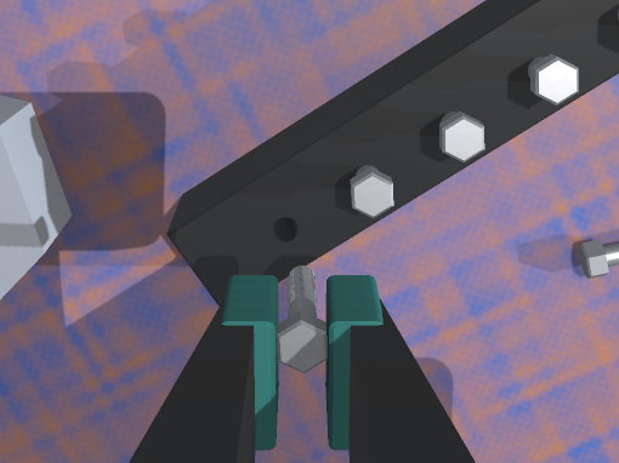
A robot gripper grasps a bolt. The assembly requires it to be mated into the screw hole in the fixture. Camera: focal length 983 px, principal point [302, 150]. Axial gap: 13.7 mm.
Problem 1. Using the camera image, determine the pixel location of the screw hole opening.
[285, 229]

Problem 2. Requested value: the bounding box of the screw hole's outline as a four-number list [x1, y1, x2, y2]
[272, 217, 298, 241]

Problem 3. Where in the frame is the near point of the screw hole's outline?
[285, 217]

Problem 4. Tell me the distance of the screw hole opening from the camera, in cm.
15.9 cm

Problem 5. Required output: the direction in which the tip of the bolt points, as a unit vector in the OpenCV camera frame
[0.00, -0.22, 0.97]

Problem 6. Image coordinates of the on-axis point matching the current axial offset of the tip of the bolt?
[283, 259]

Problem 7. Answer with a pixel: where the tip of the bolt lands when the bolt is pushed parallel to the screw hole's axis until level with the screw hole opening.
[301, 246]

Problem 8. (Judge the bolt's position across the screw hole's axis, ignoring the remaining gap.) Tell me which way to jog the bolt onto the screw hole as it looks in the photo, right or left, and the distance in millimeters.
Left, 2.7 millimeters

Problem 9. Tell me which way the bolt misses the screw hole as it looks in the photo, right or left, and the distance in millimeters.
Right, 2.7 millimeters

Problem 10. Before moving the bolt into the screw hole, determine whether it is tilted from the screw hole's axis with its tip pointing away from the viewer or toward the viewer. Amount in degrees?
1° away

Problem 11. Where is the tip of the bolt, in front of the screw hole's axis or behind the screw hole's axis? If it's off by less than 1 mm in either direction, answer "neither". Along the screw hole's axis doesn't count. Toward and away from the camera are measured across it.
Behind
